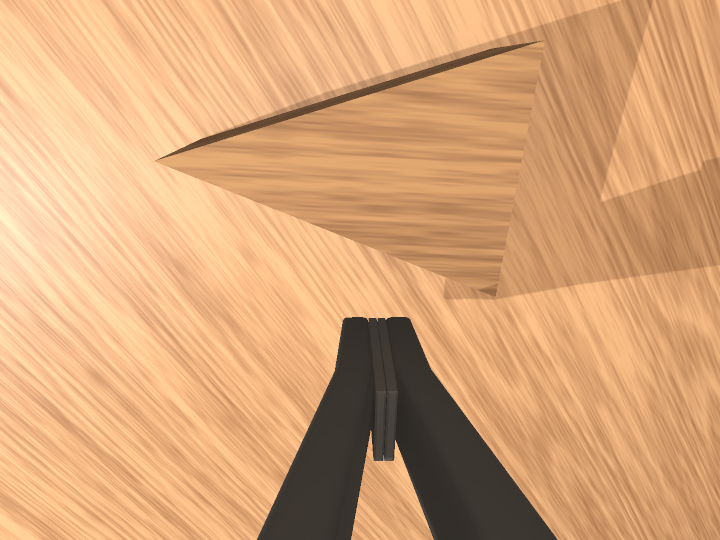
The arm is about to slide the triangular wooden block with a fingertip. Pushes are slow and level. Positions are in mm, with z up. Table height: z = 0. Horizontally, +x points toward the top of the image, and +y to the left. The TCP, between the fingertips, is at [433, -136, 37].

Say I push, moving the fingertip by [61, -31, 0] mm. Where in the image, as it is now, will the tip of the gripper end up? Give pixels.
[498, 140]

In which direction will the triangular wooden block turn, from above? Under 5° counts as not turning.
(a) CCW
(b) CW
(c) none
a

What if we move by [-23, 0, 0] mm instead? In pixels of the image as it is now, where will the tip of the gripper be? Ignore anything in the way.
[375, 407]
